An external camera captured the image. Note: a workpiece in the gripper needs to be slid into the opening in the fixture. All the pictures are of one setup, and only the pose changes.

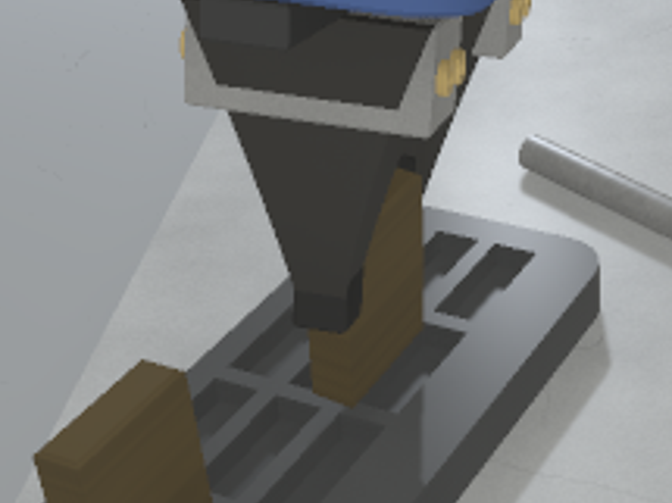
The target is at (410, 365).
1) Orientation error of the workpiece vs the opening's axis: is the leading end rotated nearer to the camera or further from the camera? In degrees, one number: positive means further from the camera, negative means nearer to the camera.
5.6
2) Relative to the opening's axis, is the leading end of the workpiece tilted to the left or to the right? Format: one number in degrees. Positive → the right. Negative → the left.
-3.7
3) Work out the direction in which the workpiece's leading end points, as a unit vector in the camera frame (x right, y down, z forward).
[-0.05, 0.79, 0.61]
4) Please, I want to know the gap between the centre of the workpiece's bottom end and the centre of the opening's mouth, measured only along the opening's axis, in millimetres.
3.9 mm

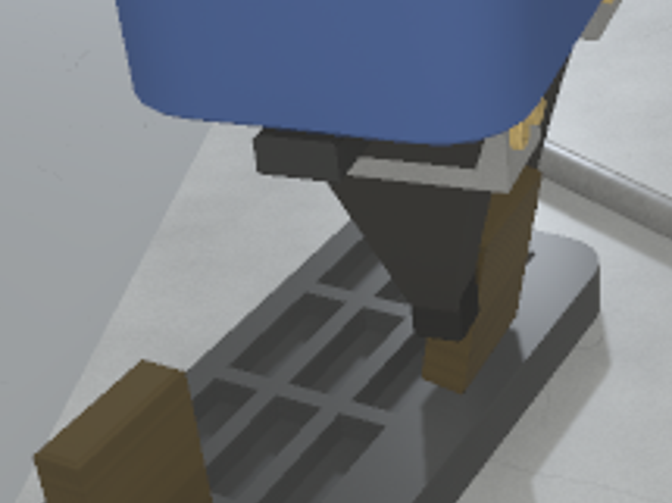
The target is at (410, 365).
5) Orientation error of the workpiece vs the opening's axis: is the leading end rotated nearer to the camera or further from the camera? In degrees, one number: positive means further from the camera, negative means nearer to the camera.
7.2
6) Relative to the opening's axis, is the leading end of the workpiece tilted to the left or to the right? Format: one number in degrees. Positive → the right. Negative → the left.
-10.0
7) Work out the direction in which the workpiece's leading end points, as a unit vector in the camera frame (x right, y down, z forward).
[-0.16, 0.77, 0.62]
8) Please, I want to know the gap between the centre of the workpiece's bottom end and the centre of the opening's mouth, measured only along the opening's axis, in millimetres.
1.2 mm
